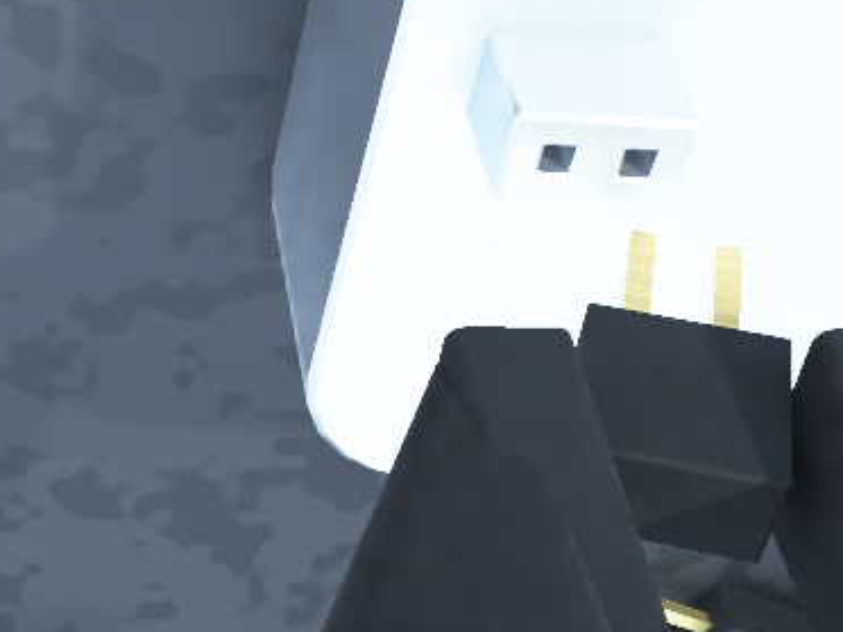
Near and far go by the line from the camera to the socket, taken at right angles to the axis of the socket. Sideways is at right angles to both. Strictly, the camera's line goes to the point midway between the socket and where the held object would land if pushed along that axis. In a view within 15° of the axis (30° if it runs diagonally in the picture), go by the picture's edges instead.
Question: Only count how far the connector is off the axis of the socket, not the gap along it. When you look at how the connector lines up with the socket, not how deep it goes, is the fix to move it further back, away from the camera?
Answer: No
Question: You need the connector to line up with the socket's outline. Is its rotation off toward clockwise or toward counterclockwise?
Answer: It's off toward counterclockwise.
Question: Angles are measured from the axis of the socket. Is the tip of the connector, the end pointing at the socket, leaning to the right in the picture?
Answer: Yes
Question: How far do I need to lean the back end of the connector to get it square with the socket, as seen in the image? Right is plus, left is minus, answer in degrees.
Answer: 13.9°
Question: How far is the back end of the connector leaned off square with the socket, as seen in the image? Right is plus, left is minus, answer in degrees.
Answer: -13.9°
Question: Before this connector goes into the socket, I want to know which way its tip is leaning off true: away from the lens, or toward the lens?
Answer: Away from the lens
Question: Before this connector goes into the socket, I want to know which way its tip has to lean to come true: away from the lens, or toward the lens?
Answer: Toward the lens
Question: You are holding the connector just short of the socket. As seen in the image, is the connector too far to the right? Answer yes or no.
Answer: Yes
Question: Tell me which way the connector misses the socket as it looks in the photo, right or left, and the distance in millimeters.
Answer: Right, 2.8 millimeters
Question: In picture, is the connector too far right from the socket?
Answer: Yes
